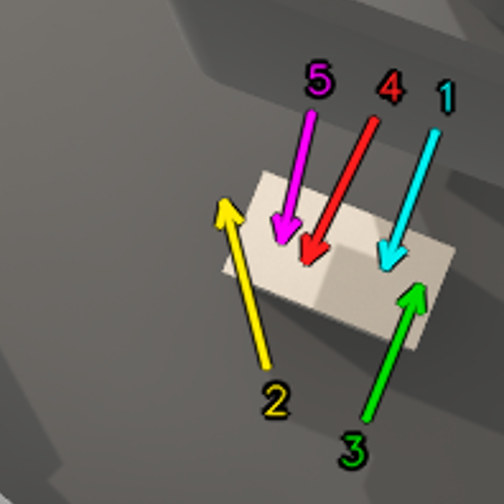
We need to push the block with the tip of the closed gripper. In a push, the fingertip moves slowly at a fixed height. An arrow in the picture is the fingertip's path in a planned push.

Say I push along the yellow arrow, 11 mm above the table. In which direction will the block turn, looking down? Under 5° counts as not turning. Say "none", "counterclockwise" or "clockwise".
clockwise

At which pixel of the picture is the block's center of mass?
(337, 265)
